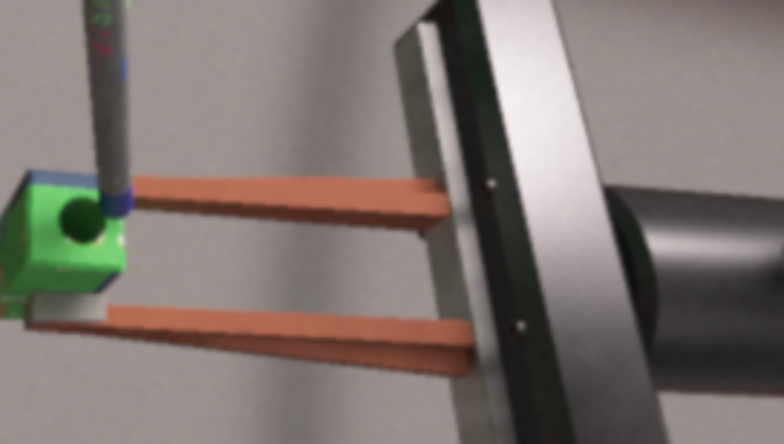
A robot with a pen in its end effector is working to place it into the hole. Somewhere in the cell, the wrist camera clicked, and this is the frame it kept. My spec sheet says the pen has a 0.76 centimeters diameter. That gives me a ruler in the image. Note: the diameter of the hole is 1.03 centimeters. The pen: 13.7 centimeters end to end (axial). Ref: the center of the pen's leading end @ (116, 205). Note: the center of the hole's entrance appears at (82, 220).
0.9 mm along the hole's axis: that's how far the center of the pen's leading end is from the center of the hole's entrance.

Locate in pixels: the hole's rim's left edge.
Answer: (59, 218)

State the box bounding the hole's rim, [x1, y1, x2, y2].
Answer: [59, 197, 104, 243]

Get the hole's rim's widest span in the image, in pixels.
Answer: 48 px

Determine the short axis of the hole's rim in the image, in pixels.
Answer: 44 px

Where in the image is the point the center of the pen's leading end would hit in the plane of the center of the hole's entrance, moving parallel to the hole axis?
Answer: (115, 206)

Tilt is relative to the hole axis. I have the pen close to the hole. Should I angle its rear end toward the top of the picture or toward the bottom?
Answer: Bottom

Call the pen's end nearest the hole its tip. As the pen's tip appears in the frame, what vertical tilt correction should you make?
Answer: Tip tilted up

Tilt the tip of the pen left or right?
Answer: Left

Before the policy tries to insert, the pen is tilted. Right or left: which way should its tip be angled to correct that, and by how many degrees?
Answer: Left, 17 degrees

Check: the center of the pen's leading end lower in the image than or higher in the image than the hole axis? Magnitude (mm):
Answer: higher, 3.7 mm

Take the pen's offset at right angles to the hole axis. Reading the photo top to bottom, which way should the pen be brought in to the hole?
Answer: Toward the bottom
